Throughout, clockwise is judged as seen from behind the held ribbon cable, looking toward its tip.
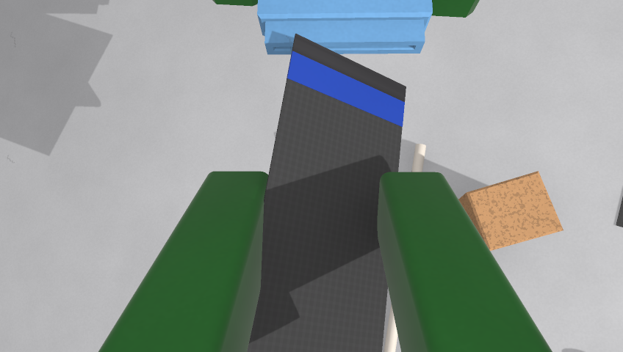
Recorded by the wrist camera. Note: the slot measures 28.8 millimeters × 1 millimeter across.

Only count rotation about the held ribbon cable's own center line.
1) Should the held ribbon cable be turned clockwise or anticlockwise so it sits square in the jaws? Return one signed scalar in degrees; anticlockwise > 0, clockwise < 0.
31.5

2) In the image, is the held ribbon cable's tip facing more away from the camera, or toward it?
away
